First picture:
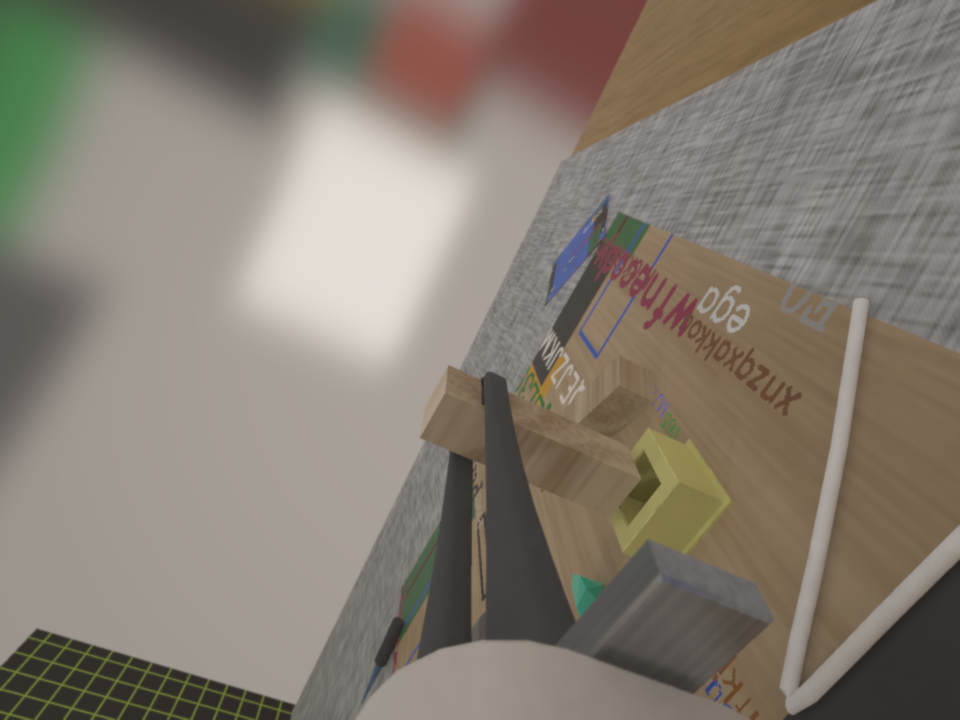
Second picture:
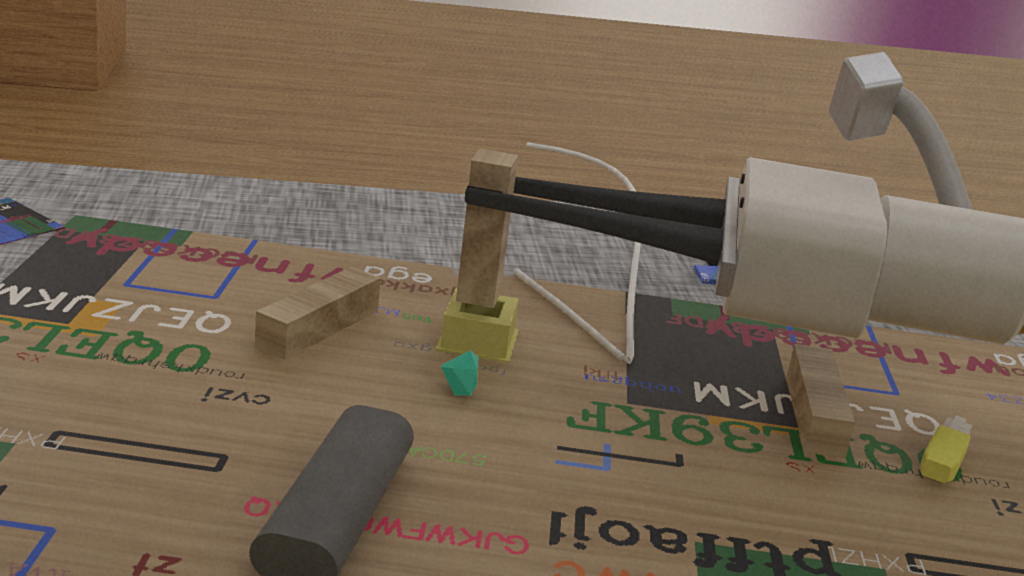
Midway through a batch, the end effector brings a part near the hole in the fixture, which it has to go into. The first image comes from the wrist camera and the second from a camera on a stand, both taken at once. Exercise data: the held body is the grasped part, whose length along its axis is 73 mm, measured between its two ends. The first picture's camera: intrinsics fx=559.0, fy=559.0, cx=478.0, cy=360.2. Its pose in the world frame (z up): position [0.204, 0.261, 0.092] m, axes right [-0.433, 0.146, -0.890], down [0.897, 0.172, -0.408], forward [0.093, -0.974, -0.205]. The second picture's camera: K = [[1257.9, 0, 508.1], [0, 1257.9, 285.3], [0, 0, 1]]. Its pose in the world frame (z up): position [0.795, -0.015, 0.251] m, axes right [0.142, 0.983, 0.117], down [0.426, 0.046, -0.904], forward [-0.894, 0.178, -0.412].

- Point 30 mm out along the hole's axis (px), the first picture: x=562, y=455
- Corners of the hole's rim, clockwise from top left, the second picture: x=466, y=295, x=504, y=301, x=498, y=317, x=459, y=311
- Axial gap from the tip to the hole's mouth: 5 mm
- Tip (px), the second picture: x=478, y=297
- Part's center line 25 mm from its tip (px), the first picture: x=558, y=454
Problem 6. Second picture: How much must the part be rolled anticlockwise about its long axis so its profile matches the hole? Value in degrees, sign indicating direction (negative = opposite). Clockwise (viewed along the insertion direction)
3
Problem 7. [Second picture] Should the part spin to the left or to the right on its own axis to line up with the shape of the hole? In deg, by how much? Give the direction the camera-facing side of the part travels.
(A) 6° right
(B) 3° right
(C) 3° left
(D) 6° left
B
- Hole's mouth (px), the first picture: x=635, y=487
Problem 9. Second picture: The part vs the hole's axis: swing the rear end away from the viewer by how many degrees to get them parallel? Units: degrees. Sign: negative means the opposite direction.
0
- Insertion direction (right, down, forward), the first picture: [0.89, 0.41, 0.21]
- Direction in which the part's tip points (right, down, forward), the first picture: [0.89, 0.41, 0.21]
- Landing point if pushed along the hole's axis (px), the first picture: x=631, y=486
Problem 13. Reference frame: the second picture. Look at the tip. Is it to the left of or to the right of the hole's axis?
Left
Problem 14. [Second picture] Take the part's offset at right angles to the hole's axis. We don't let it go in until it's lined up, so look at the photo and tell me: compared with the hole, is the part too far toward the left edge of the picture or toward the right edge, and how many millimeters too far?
Toward the left edge, 2 mm
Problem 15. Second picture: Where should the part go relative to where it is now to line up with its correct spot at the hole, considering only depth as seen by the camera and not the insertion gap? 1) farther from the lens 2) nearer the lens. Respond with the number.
1
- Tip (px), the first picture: x=619, y=480
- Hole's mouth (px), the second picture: x=482, y=306
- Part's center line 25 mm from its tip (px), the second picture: x=483, y=250
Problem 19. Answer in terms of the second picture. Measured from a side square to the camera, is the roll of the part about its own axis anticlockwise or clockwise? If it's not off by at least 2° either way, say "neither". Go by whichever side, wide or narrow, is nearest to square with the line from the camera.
Clockwise
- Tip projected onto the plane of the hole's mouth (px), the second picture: x=477, y=306
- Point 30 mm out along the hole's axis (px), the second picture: x=488, y=250
